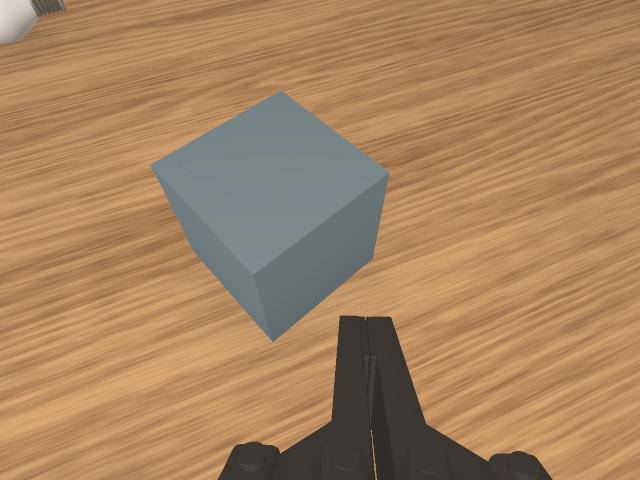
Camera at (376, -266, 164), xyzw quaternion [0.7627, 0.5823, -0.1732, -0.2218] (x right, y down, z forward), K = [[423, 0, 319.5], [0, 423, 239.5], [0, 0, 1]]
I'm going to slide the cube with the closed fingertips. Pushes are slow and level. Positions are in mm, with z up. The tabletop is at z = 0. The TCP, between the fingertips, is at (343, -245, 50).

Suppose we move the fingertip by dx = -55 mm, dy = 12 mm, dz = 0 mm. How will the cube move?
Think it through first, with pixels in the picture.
The push goes from (363, 350) to (347, 192).
In the picture, it goes mostly up.
The center of mass is at (276, 218). Projected to the push's height, it's at (271, 183).
The push's line passes right of the center of mass.
Pushing up, right of the center of mass, turns it counterclockwise.
Answer: It slides, and turns counterclockwise by about 25° (seen from above).

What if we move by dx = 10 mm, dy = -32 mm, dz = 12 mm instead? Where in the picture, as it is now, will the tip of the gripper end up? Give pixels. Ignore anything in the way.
(246, 410)
